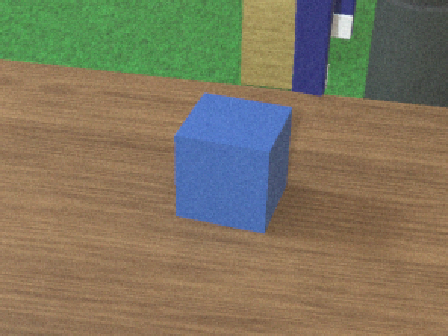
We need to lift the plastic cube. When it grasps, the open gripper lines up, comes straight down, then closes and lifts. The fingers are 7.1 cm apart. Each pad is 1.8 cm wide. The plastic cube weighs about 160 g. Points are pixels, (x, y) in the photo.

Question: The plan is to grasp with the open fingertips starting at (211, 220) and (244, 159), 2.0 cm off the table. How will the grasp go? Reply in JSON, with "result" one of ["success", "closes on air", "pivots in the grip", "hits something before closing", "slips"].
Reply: {"result": "hits something before closing"}
